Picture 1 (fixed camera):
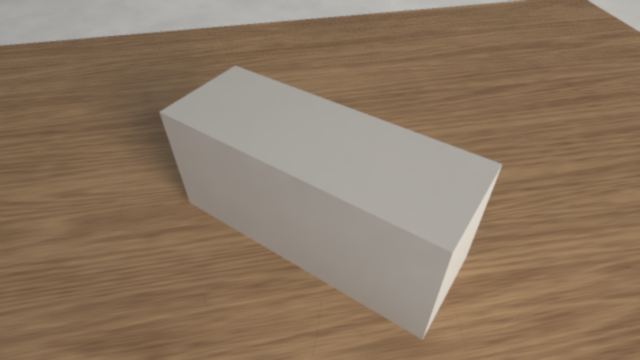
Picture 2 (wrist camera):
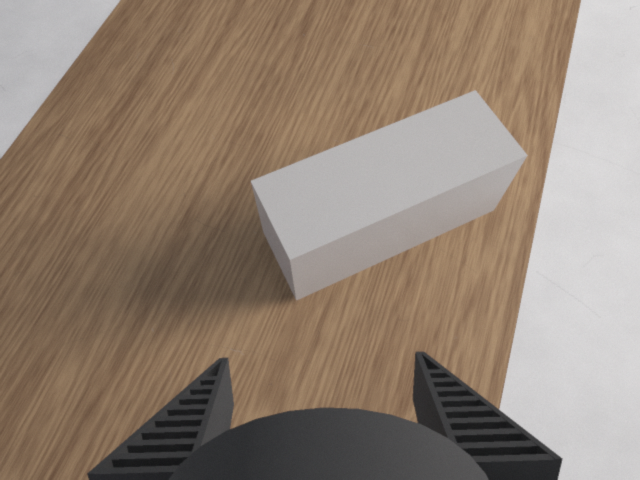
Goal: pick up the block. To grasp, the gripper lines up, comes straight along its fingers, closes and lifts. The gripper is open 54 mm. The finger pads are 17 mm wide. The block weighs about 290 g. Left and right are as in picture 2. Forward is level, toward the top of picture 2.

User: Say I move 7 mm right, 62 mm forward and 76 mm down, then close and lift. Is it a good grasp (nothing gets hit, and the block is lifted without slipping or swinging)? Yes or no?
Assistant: No

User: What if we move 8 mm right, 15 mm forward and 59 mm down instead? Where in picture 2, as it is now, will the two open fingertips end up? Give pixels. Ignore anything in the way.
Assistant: (278, 369) and (409, 365)

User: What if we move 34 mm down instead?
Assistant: (247, 398) and (399, 394)

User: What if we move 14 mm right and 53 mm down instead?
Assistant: (289, 406) and (428, 401)
